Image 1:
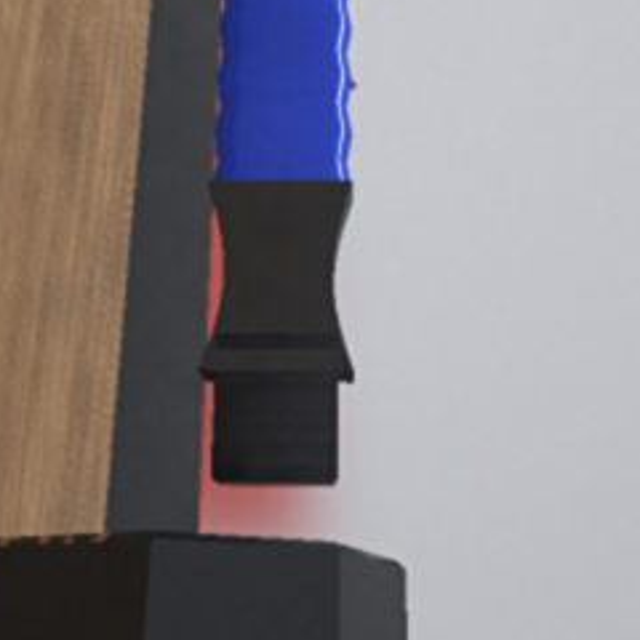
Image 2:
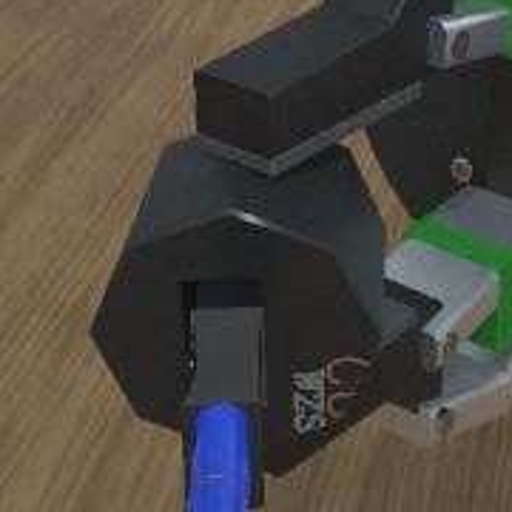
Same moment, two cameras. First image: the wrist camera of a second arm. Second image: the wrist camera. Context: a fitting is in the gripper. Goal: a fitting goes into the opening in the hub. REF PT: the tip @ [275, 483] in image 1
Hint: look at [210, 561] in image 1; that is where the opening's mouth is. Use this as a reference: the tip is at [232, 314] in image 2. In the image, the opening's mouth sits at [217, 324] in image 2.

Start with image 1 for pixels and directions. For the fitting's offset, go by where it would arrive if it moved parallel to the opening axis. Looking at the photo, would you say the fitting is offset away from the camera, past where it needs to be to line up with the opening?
No
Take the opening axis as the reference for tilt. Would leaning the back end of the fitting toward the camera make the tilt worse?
Yes
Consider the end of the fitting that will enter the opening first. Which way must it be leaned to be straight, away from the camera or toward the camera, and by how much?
Toward the camera, 6°
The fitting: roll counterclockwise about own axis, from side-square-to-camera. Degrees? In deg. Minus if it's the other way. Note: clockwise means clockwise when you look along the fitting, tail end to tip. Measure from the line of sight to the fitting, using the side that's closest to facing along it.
-3
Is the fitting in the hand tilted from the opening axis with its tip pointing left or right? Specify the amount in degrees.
Right, 1°
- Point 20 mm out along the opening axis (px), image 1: [223, 320]
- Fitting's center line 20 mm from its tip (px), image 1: [280, 244]
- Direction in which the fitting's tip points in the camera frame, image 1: [-0.01, 0.91, -0.42]
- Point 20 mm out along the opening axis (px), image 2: [190, 431]
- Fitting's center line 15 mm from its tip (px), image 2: [227, 395]
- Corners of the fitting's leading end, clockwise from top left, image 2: [200, 279], [260, 277], [262, 347], [204, 350]
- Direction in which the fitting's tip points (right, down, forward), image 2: [-0.10, -0.39, 0.92]
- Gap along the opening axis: 5.7 mm
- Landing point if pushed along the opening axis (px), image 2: [238, 287]
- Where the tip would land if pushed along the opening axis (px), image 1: [273, 558]
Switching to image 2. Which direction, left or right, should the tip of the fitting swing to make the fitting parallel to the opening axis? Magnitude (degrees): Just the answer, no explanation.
Right, 6°
